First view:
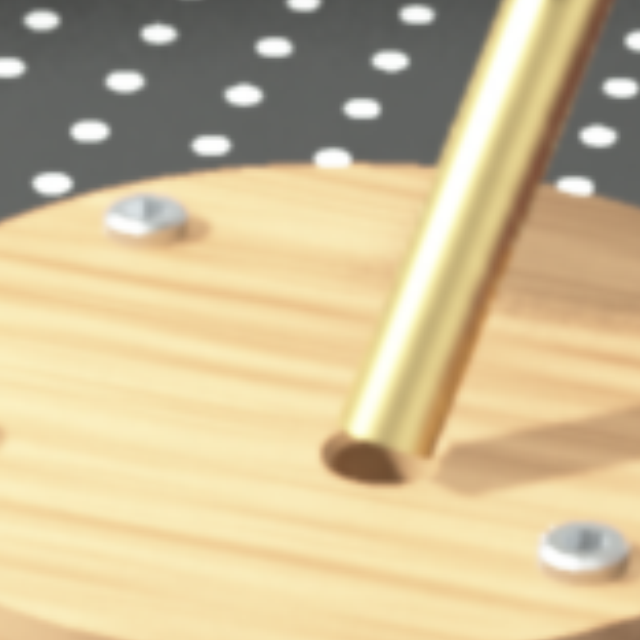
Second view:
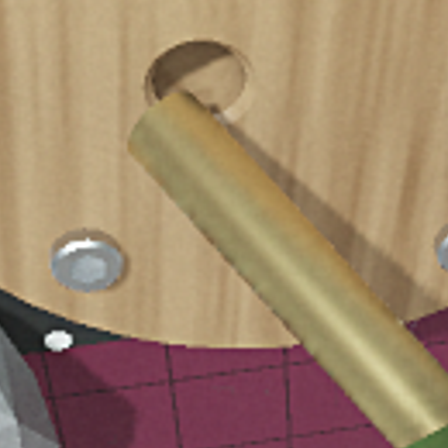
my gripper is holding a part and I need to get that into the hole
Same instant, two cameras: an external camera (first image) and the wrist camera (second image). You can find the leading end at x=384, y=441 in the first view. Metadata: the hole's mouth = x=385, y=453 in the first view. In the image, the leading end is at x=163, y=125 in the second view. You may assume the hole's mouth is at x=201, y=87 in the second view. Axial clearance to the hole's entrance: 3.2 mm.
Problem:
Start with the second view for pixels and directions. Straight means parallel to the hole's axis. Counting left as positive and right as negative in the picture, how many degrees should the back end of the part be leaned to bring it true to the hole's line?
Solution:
27°
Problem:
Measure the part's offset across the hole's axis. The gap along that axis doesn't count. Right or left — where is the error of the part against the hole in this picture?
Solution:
Left
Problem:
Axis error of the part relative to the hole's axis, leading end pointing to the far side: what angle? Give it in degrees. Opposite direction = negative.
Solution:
-19
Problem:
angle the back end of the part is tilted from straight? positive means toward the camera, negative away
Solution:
-19°
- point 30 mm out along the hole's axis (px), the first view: x=385, y=84
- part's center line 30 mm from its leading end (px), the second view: x=400, y=387
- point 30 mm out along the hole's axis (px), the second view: x=267, y=349
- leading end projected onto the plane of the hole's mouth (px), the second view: x=157, y=100
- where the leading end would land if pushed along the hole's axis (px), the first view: x=384, y=479
